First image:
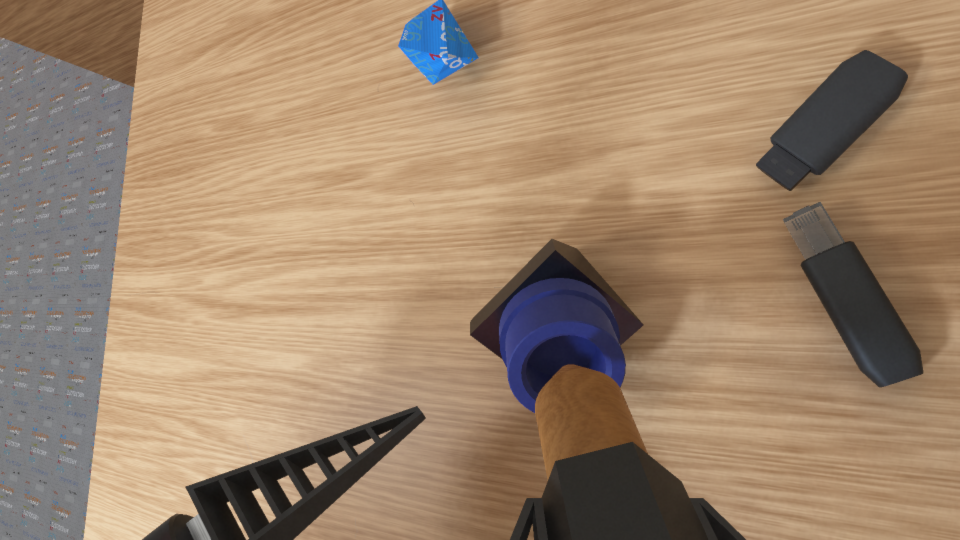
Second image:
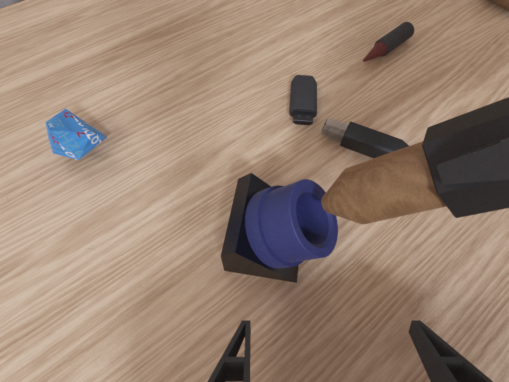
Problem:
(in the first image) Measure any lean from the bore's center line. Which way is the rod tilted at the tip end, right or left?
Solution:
Left
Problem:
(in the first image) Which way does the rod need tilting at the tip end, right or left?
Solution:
Right
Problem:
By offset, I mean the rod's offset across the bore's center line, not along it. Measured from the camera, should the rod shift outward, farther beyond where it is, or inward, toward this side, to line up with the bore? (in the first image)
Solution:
Outward
